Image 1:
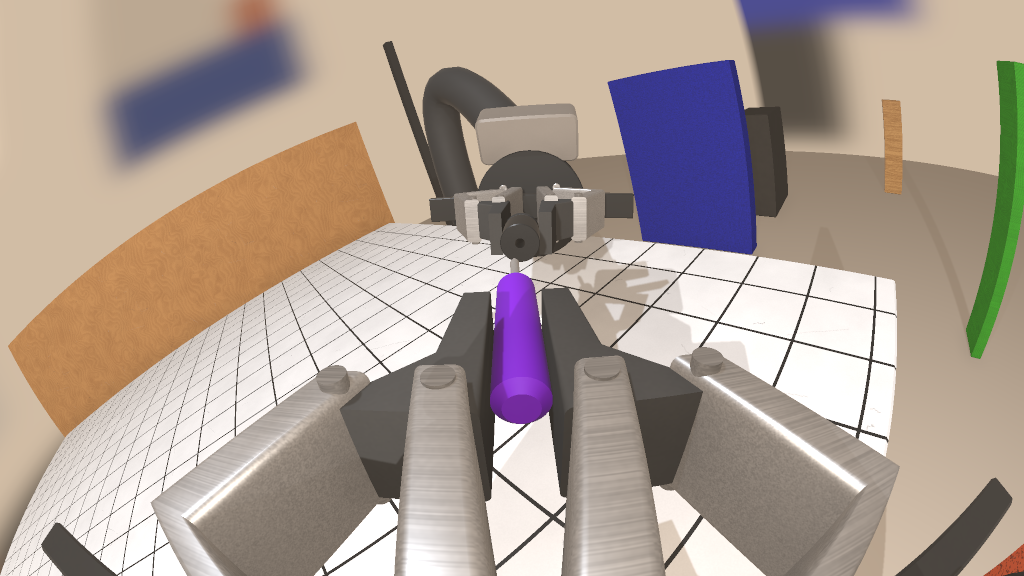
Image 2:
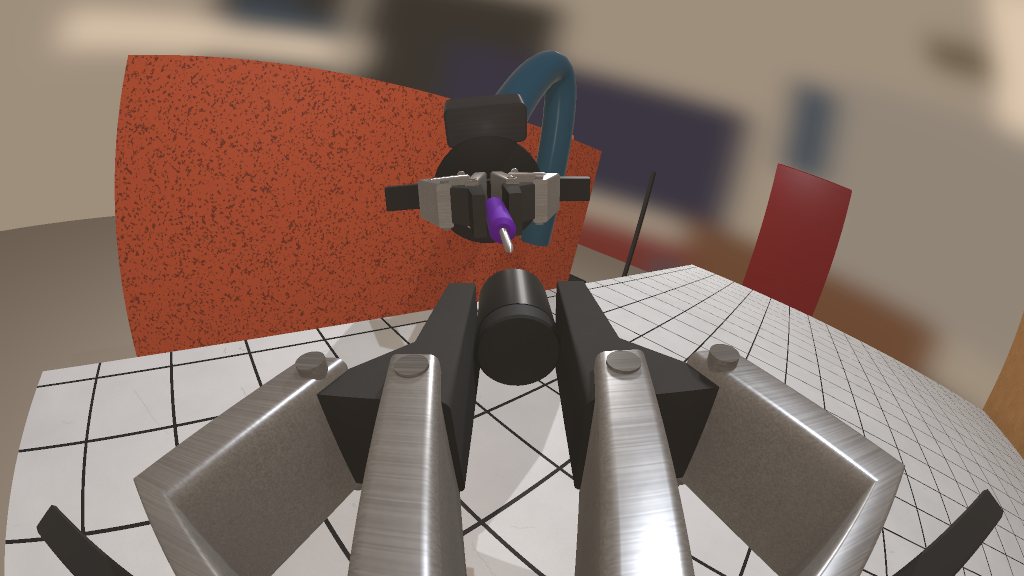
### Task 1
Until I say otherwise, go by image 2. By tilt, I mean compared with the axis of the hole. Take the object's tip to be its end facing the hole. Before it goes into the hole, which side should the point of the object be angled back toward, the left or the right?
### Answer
It should be angled back toward the left.
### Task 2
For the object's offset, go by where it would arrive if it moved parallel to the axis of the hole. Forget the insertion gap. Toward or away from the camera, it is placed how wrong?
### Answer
Too much toward the camera
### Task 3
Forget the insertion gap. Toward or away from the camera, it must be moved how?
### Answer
Away from the camera
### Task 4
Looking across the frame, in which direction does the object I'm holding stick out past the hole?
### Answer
To the right.
